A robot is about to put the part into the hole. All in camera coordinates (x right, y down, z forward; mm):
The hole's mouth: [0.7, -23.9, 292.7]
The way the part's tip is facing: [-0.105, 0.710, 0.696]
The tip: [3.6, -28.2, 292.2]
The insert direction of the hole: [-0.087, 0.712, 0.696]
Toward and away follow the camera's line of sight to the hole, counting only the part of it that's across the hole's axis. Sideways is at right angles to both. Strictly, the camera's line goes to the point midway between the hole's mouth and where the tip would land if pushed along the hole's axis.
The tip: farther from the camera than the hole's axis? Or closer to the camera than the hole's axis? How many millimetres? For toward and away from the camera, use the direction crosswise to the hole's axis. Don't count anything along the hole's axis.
farther, 2.9 mm
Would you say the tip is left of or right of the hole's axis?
right
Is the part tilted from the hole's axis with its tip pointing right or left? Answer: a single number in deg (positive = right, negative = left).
-1
